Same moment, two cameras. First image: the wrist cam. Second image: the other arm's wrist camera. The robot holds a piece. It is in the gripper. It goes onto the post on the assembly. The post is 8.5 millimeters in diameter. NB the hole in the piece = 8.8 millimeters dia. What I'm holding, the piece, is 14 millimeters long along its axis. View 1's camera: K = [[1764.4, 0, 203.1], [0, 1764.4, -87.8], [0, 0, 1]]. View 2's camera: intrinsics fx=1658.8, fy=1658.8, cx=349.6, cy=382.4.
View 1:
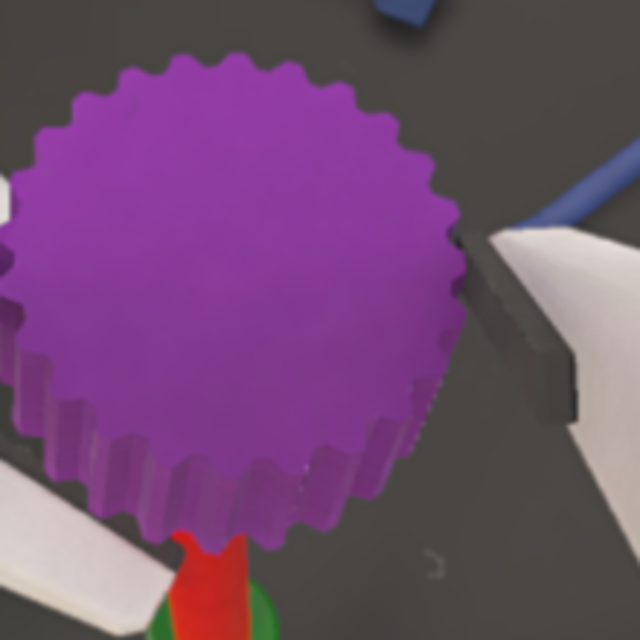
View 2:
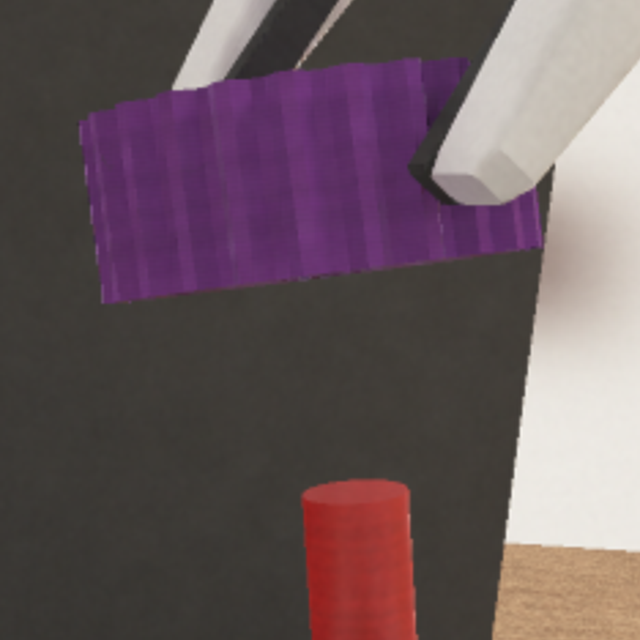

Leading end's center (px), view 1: (217, 334)
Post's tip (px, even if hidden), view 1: (190, 423)
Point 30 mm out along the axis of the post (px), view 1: (172, 256)
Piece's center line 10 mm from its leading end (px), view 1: (229, 274)
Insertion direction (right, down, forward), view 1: [0.04, 0.64, 0.77]
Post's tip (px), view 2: (355, 491)
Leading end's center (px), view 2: (323, 275)
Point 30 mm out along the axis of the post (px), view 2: (331, 110)
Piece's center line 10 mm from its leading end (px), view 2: (307, 150)
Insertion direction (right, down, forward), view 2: [0.06, 0.99, 0.16]
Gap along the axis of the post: 17 mm
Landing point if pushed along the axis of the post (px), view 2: (337, 485)
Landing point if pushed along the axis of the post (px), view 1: (223, 422)
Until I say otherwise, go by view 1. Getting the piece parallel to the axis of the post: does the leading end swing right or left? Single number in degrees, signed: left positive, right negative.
-7
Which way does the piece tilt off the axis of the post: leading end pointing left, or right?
Left
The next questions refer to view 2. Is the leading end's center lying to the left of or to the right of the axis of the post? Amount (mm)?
Left, 1 mm
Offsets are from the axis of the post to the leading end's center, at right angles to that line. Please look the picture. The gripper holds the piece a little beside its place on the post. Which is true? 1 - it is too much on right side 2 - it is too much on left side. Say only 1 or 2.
2
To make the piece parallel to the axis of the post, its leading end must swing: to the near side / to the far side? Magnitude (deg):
Far side, 6°
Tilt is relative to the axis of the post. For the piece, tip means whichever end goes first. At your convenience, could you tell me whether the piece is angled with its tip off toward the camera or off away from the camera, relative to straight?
Toward
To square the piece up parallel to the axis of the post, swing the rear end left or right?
Right
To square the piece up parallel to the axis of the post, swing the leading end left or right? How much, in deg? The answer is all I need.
Left, 4°
